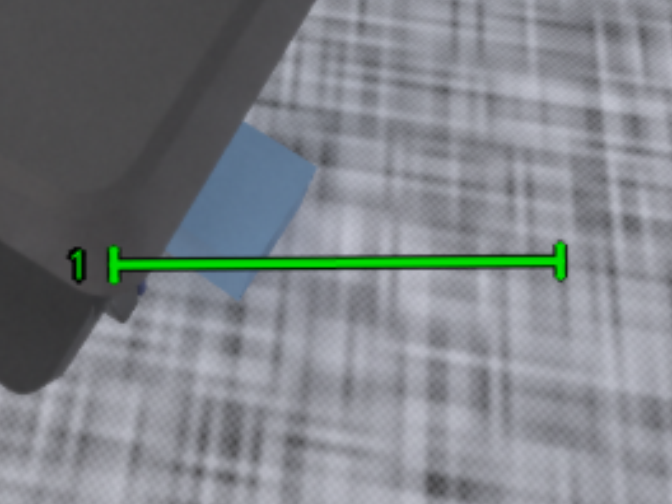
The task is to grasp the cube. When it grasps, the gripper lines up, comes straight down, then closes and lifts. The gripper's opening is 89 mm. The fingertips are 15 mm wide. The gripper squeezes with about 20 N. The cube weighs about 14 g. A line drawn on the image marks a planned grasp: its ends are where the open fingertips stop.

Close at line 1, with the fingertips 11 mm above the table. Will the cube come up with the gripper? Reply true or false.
false
